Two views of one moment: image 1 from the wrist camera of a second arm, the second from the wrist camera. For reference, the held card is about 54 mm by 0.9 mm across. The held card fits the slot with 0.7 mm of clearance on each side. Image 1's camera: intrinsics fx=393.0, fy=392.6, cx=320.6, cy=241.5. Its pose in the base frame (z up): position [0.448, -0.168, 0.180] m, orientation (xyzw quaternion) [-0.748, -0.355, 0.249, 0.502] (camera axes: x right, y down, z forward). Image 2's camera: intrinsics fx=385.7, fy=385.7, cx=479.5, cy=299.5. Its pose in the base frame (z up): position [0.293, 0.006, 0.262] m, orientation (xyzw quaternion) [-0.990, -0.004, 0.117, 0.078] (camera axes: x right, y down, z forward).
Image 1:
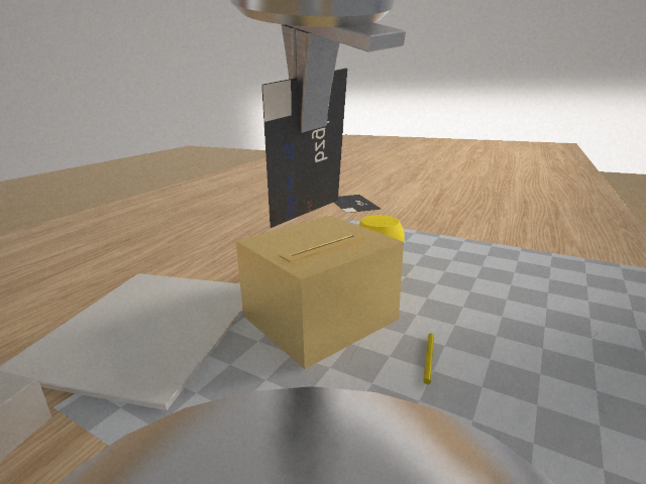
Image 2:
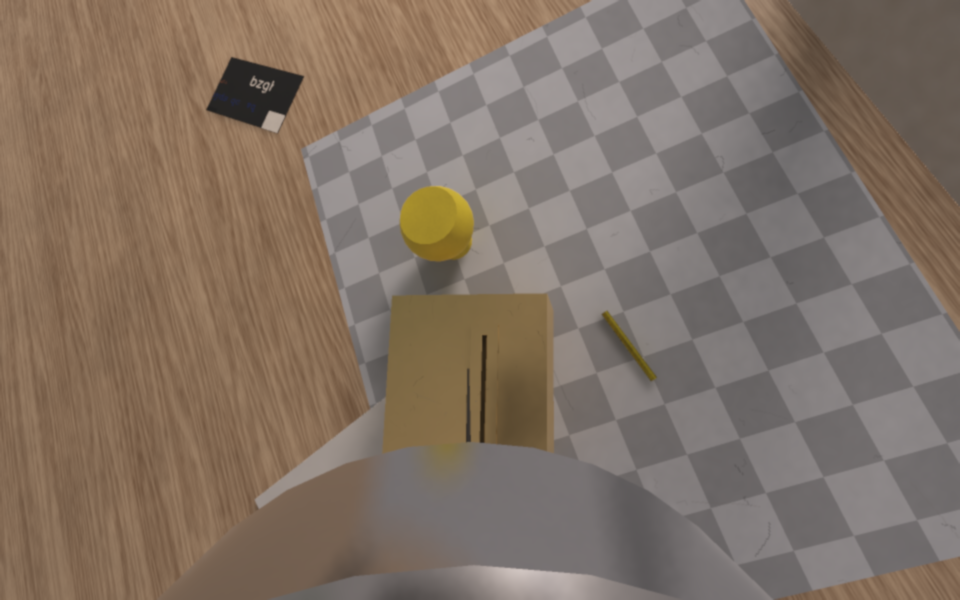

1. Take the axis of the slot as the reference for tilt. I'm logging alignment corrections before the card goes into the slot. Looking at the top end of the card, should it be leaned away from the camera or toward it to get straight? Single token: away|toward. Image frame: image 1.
away
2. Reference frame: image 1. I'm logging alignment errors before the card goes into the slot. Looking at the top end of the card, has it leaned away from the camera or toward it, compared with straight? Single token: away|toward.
toward
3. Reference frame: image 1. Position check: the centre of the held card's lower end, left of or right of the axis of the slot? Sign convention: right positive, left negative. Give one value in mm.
-11.9
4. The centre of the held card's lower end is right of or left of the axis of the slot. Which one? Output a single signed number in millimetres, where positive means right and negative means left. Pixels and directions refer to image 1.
-11.9
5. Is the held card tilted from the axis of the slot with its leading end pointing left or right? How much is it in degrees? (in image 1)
3° left
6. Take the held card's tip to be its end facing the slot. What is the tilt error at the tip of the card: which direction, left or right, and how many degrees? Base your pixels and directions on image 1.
Left, 3°
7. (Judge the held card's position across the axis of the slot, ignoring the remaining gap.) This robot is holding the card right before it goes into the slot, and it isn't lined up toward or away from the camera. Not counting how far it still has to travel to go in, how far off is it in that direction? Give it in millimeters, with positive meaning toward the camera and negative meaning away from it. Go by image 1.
+8.7 mm
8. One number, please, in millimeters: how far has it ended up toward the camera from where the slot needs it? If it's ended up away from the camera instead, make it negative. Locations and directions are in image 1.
+8.7 mm
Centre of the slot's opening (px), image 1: (324, 244)
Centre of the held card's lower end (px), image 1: (305, 213)
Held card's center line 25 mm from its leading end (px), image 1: (306, 179)
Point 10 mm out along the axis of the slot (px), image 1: (324, 231)
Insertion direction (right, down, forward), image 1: [0.02, 0.93, 0.37]
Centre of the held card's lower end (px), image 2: (467, 434)
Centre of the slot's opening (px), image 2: (482, 392)
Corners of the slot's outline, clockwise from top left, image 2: (482, 334), (486, 335), (483, 453), (479, 452)
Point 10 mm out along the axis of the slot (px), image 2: (478, 394)
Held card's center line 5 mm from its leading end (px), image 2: (467, 438)
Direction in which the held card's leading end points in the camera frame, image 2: [-0.03, 0.01, 1.00]
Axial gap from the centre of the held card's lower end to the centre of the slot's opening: 26.0 mm
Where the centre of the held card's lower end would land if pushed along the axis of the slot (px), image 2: (481, 424)
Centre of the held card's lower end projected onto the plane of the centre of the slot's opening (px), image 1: (306, 250)
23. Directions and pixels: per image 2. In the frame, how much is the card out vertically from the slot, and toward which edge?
14.8 mm, toward the bottom edge
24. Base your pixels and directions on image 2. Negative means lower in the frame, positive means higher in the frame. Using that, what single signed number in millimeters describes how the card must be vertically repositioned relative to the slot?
+14.8 mm
